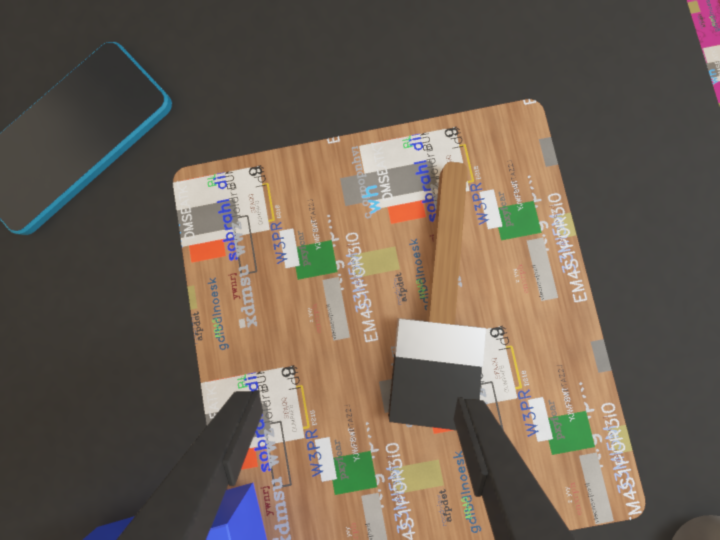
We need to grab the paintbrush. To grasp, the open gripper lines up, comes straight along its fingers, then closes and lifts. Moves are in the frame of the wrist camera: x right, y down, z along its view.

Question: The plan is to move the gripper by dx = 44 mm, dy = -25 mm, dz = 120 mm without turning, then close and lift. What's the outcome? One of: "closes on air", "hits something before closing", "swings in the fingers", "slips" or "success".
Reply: success
